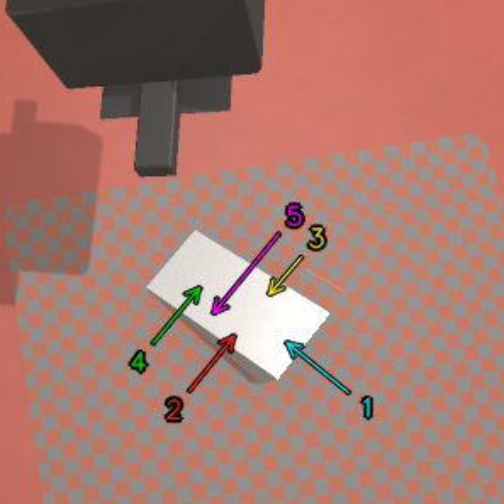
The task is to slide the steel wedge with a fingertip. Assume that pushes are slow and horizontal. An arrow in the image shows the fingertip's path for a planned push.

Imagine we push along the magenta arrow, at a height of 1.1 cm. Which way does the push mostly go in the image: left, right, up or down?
down

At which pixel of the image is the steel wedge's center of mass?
(248, 315)

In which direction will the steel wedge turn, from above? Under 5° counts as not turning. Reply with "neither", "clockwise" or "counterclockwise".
counterclockwise
